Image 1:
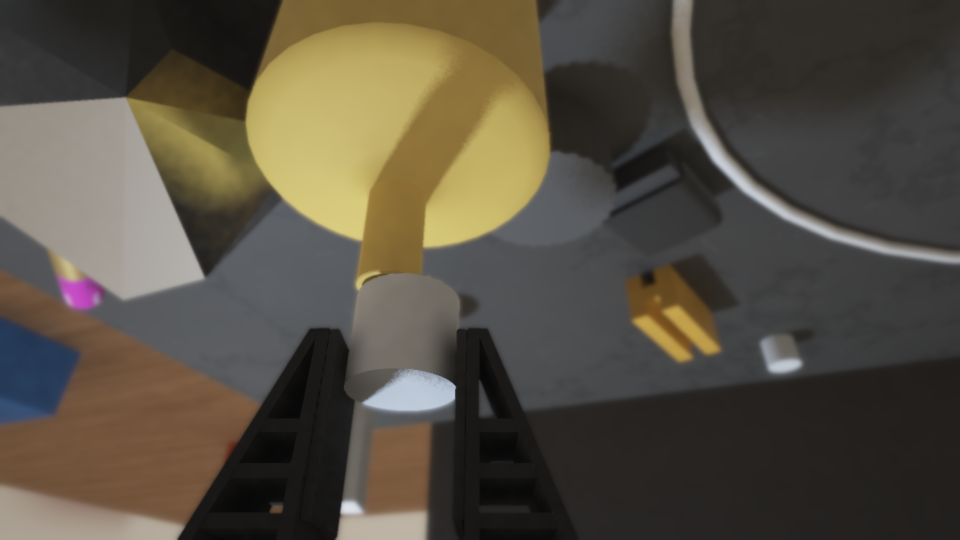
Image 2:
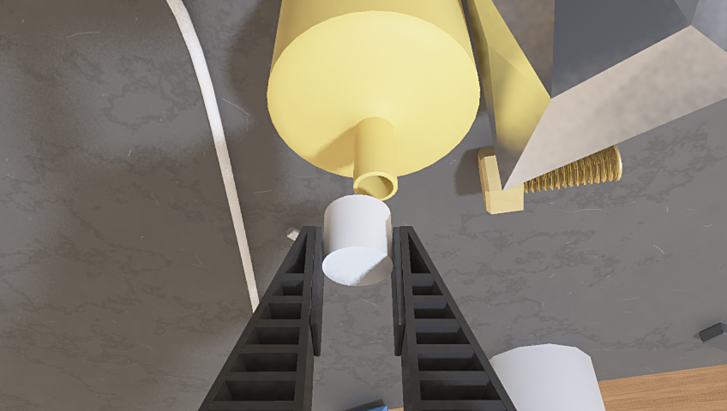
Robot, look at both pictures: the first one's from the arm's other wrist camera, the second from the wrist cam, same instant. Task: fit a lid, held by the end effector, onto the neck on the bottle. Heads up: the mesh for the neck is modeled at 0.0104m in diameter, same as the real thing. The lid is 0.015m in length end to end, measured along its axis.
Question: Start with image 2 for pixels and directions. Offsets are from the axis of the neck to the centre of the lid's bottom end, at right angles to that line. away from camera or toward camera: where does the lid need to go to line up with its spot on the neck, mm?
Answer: toward camera, 4 mm

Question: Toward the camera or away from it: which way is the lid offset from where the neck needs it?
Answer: Away
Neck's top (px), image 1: (388, 288)

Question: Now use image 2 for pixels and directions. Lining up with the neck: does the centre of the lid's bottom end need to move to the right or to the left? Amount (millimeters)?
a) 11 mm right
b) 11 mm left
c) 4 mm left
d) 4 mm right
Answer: d
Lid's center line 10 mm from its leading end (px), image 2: (357, 250)
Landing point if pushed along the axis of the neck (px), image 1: (411, 273)

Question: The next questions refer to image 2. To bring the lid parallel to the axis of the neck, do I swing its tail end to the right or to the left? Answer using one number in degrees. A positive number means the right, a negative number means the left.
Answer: 0

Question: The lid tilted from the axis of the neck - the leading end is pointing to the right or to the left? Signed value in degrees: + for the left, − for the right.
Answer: 0
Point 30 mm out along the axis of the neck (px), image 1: (368, 480)
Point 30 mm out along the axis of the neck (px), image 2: (378, 299)
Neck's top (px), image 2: (375, 187)
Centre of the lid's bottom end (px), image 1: (408, 300)

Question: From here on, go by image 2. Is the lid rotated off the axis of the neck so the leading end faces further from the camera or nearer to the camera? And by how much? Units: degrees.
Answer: 0 deg
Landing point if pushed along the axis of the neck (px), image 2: (357, 199)
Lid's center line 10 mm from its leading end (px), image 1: (403, 361)
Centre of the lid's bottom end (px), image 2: (357, 215)
